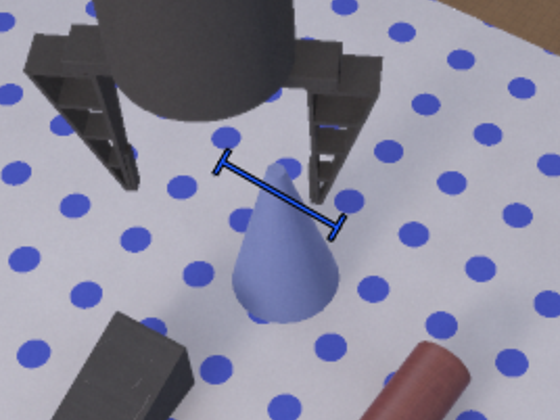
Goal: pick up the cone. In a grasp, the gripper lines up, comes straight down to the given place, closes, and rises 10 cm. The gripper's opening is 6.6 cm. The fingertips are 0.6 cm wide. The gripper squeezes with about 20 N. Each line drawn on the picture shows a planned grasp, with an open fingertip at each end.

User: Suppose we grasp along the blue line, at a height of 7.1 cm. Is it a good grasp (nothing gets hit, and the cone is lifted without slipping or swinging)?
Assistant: Yes.
